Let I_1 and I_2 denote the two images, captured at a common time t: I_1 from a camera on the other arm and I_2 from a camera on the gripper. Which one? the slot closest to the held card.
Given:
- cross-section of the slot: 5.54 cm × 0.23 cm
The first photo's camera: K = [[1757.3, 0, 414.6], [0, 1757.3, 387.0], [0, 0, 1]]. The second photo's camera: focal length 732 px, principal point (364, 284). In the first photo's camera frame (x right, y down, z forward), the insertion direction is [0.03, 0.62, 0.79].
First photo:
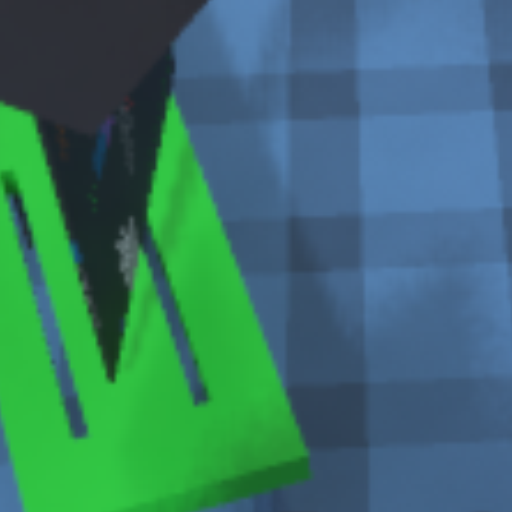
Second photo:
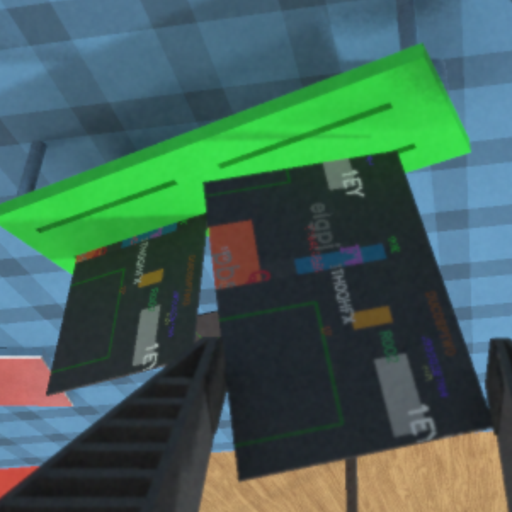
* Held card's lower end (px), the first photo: (143, 217)
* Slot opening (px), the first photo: (156, 265)
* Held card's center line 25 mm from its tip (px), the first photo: (122, 115)
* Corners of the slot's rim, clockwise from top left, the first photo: (108, 145), (122, 141), (210, 400), (194, 405)
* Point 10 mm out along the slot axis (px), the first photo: (146, 219)
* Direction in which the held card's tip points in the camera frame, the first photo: [-0.03, 0.45, 0.89]
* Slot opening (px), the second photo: (301, 137)
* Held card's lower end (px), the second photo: (301, 166)
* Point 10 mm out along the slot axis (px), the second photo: (300, 164)
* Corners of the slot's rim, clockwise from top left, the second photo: (216, 164), (389, 102), (393, 108), (220, 169)
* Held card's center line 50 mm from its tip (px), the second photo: (335, 313)
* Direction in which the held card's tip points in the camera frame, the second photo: [-0.21, -0.78, 0.59]
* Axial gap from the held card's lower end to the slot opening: 10.6 mm
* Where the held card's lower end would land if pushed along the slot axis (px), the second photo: (302, 137)
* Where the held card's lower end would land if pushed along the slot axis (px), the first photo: (154, 266)
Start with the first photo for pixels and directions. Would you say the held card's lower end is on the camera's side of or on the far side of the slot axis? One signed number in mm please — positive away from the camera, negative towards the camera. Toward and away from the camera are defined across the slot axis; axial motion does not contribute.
-0.2
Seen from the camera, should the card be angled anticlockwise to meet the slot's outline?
Yes
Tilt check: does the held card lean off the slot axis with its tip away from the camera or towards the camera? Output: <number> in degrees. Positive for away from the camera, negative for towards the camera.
12
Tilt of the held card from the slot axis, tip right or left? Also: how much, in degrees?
0°
